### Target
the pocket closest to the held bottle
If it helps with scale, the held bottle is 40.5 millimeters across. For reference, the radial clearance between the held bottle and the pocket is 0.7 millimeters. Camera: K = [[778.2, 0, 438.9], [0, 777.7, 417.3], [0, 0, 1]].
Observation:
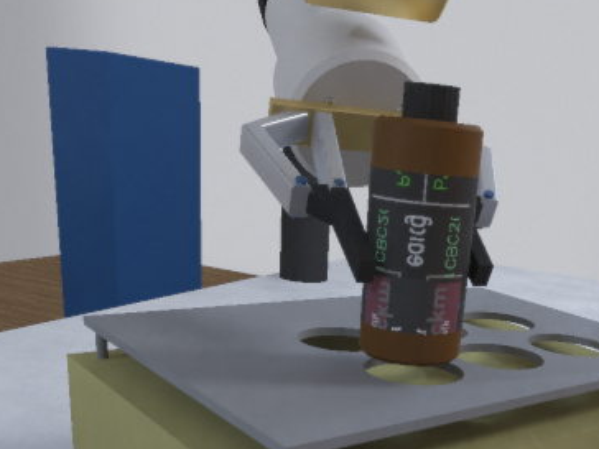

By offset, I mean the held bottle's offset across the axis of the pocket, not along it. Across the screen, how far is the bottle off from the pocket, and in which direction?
3 mm to the left
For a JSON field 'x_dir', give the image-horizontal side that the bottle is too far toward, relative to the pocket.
left
